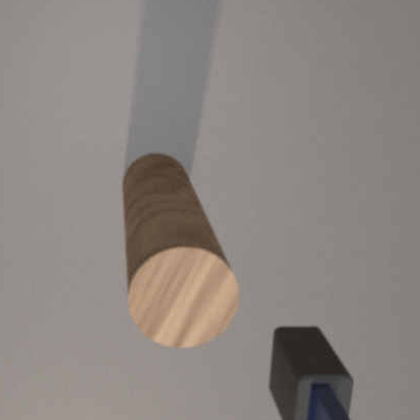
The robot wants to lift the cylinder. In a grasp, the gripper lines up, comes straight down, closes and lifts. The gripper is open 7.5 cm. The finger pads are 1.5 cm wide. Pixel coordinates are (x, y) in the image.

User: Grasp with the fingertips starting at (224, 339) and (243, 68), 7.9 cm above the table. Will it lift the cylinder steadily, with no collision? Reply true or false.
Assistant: false
